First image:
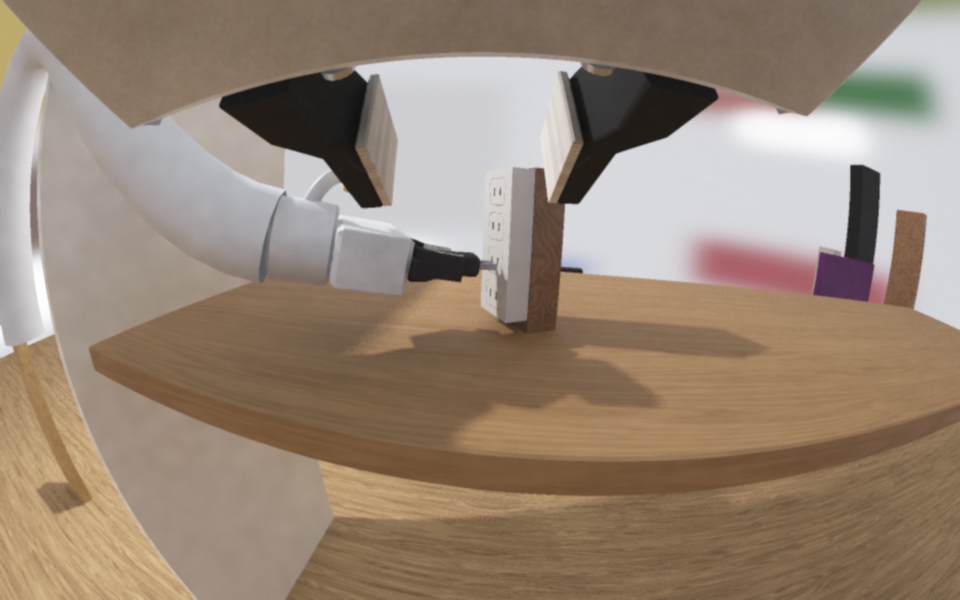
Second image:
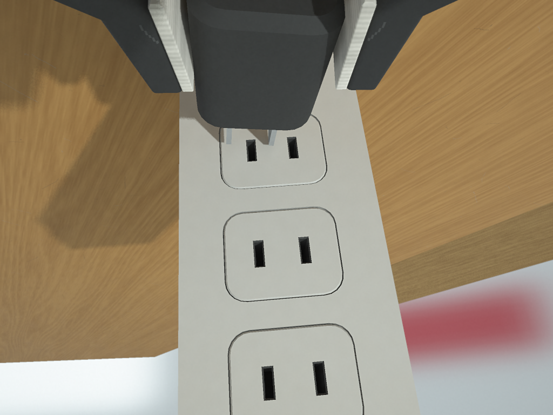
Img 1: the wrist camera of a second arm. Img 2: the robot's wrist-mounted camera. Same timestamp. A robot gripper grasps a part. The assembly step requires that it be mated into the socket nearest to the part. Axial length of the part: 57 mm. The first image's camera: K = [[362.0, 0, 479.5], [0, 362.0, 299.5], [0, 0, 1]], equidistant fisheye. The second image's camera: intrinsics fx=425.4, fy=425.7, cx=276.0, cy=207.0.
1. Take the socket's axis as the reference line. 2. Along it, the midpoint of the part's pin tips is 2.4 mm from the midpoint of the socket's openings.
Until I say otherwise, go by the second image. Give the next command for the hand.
Tilt the part's tail end 6° left and 4° farther from the camera, pivoting on its tip. Roll it 3° counterclockwise, as seen from its tail end. Shift the part 7 mm right and 3 mm closer to the camera. Then slide it straight in.
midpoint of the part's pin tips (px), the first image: (495, 265)
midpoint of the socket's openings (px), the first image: (494, 260)
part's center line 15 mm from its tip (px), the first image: (479, 264)
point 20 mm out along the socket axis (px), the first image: (475, 261)
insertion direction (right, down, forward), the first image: [0.92, -0.07, 0.38]
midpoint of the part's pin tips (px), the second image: (249, 136)
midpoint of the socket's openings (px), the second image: (272, 148)
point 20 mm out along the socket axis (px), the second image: (272, 109)
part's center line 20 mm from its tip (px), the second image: (254, 98)
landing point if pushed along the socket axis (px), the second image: (250, 140)
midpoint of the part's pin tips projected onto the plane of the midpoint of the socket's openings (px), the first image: (497, 265)

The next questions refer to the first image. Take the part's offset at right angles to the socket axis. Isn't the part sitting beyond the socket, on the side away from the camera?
No

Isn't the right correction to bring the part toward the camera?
No
